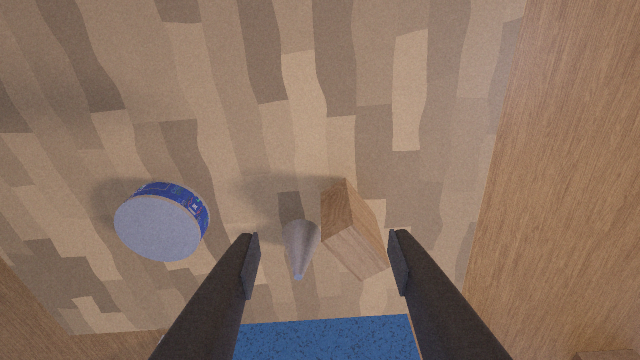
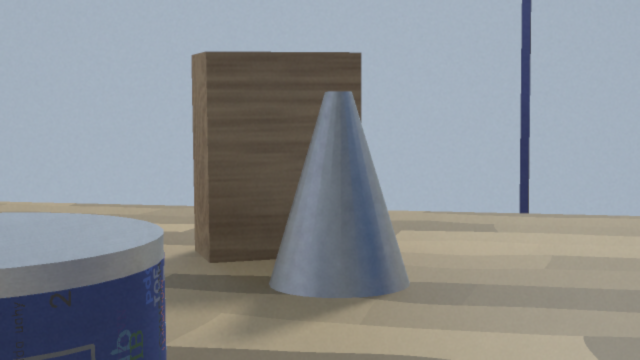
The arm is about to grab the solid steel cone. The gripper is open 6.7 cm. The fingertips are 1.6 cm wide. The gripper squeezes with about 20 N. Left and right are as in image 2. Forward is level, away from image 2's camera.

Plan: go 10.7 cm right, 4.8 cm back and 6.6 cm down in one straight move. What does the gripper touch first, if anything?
Nothing
